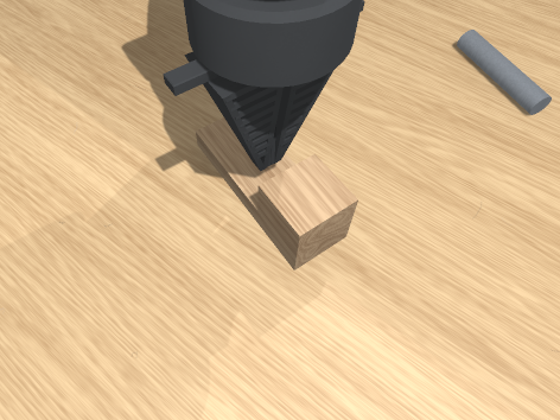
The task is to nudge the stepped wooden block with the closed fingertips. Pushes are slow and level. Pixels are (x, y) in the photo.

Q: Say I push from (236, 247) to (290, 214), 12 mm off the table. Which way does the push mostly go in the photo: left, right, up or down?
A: right

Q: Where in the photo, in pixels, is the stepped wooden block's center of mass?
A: (280, 189)

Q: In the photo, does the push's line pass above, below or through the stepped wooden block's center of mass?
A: Below it

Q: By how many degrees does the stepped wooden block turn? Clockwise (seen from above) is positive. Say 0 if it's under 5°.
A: -24
